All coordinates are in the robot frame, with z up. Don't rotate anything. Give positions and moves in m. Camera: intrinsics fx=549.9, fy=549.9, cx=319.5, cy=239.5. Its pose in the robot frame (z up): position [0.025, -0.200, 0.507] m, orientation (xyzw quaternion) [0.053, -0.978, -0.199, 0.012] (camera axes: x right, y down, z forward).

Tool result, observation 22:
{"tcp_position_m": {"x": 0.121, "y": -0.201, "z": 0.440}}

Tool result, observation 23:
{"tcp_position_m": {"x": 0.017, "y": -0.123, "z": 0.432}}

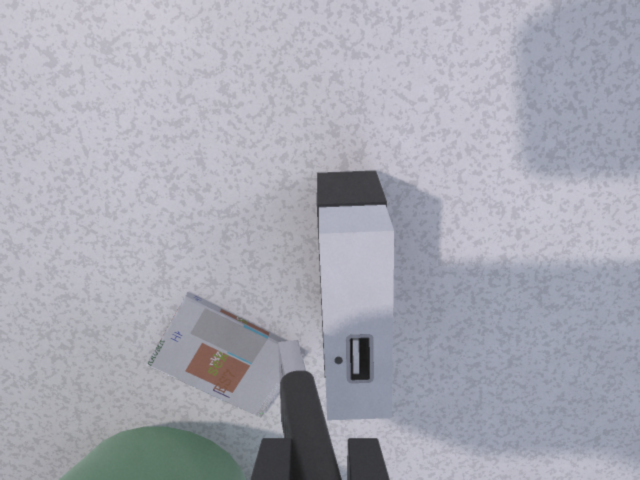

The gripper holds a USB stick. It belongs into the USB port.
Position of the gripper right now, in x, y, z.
{"x": 0.017, "y": -0.123, "z": 0.432}

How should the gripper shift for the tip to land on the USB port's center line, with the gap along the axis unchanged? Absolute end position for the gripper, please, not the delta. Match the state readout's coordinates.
{"x": 0.000, "y": -0.121, "z": 0.432}
